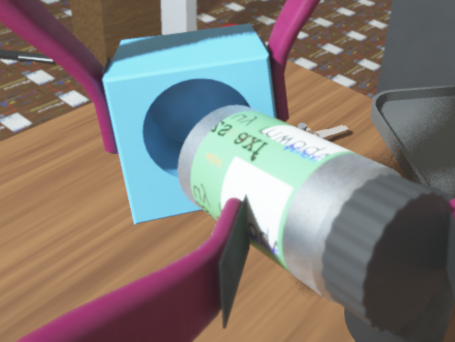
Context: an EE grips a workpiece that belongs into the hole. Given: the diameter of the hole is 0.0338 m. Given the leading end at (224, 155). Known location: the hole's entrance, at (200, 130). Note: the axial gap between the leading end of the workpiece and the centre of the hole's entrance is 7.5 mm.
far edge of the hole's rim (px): (206, 179)
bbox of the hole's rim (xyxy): [142, 78, 255, 180]
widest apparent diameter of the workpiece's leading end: 97 px
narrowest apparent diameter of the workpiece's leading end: 74 px
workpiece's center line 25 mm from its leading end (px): (274, 183)
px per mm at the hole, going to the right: 3.3
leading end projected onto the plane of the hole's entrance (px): (222, 146)
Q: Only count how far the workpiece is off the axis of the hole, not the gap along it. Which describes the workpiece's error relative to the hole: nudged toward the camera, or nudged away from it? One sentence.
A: It's nudged away from the camera.
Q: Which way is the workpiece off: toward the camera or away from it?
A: Away from the camera, 6 mm.
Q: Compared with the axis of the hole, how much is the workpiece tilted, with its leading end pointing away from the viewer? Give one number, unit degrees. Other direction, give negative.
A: -2
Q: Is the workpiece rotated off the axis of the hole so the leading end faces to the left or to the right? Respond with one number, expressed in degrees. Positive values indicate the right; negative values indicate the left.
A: -28
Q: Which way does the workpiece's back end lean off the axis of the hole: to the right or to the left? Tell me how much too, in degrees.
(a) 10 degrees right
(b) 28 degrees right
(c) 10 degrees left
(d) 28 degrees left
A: b
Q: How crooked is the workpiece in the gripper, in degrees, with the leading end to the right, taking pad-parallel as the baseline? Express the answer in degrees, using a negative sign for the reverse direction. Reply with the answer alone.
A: -44
